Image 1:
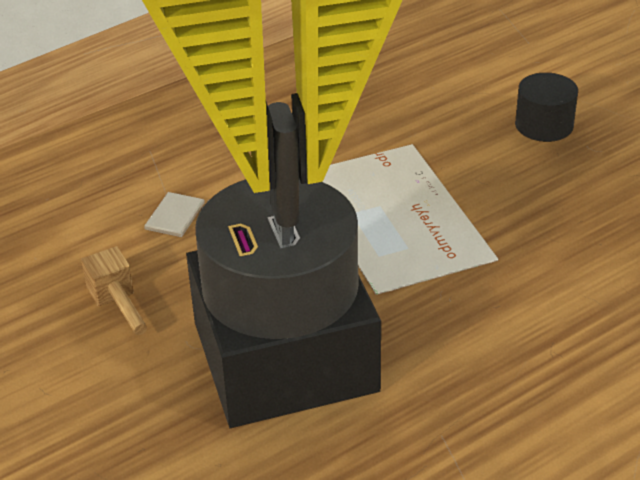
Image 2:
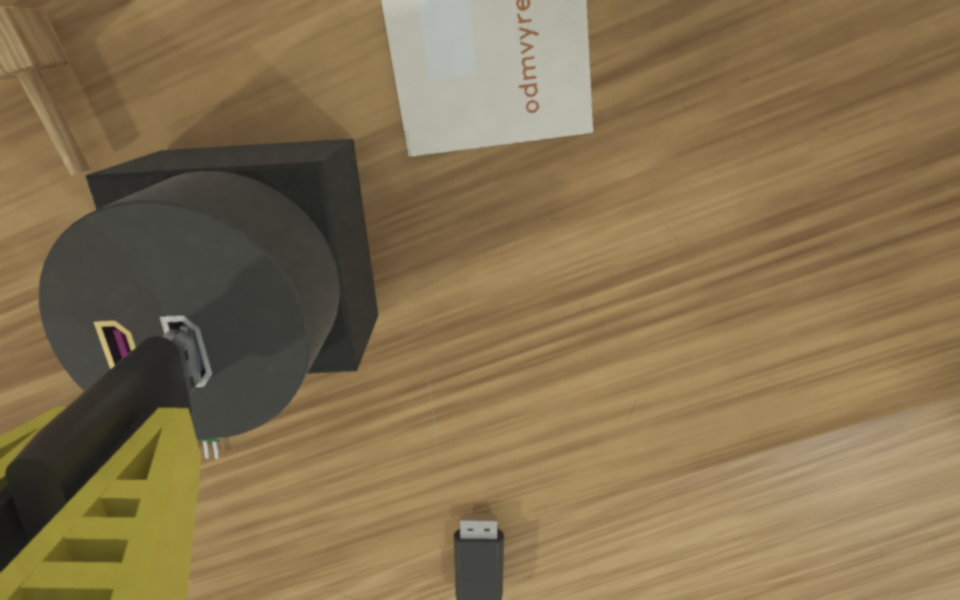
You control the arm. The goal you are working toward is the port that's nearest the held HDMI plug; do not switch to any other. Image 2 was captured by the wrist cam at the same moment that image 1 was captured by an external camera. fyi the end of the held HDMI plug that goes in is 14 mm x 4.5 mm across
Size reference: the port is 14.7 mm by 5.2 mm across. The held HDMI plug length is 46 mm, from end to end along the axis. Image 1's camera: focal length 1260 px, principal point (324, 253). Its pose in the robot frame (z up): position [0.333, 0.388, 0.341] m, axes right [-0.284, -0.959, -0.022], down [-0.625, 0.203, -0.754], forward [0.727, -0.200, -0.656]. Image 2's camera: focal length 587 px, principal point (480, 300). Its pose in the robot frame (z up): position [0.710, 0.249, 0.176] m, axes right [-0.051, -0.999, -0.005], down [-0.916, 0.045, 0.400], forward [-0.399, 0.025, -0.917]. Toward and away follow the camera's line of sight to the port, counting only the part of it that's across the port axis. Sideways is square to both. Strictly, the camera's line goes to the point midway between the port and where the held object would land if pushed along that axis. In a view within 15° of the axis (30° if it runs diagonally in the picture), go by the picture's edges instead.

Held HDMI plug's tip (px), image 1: (284, 232)
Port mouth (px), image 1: (284, 230)
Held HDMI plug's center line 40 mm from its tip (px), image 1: (282, 133)
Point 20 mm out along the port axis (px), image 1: (282, 183)
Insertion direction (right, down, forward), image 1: [0.02, 0.75, 0.66]
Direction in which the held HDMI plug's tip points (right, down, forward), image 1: [0.00, 0.78, 0.63]
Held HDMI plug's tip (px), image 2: (187, 358)
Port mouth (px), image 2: (188, 352)
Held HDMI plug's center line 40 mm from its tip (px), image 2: (70, 483)
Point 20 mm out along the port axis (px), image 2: (137, 405)
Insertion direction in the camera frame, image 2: [0.00, -0.40, 0.92]
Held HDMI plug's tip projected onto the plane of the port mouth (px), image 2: (188, 358)
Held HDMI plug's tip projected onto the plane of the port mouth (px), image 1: (284, 233)
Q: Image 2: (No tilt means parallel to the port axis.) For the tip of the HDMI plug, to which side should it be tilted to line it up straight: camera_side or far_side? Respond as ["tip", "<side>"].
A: ["tip", "camera_side"]
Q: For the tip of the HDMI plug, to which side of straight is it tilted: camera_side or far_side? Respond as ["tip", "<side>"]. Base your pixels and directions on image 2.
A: ["tip", "far_side"]
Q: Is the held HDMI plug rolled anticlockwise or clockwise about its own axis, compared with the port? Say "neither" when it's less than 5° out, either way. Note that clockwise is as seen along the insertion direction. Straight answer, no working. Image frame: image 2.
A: neither
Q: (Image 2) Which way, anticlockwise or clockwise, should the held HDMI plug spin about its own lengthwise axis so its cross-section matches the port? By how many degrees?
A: Anticlockwise, 4°
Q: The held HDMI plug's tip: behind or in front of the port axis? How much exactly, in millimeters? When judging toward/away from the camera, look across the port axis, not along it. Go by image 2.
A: Behind, 1 mm
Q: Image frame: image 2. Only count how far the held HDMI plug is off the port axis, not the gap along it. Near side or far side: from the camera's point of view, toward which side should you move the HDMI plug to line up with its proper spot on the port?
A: Near side
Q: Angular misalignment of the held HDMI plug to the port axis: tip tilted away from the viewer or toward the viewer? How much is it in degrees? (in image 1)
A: Toward, 2°
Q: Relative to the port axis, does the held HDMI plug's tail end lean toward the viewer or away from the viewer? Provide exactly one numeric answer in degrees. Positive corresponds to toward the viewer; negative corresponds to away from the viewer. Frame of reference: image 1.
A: -2
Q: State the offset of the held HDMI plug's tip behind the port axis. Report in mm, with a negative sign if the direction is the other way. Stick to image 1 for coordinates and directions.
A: -1
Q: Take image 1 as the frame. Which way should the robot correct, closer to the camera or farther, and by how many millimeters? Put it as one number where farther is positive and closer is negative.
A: +1 mm
